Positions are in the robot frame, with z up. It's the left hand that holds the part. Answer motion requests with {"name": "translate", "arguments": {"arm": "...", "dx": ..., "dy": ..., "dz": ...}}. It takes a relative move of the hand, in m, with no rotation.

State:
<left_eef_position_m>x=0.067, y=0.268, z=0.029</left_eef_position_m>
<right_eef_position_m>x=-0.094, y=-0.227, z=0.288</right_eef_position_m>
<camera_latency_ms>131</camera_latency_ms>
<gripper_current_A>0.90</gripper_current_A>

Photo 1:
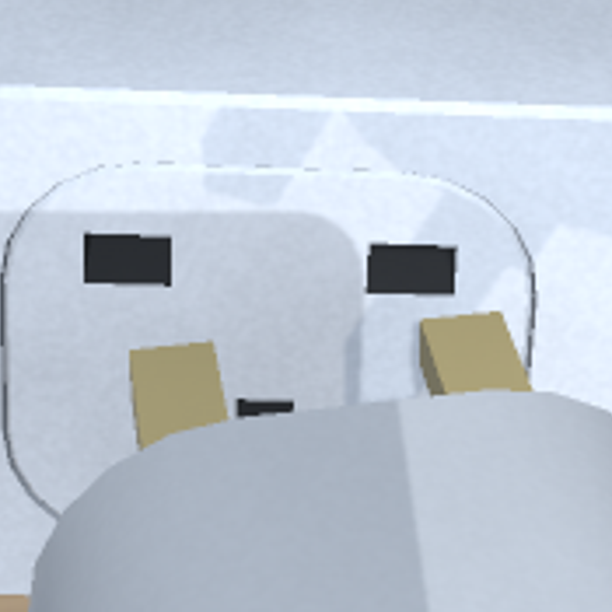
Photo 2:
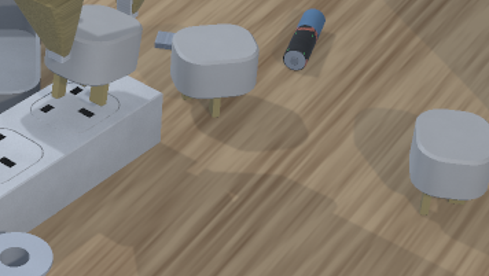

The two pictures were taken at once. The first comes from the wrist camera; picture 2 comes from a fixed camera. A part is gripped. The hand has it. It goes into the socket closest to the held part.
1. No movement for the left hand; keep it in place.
{"name": "translate", "arguments": {"arm": "left", "dx": 0.000, "dy": 0.000, "dz": 0.000}}
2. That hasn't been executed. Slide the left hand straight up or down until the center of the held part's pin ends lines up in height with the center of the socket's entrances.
{"name": "translate", "arguments": {"arm": "left", "dx": 0.000, "dy": 0.000, "dz": -0.005}}
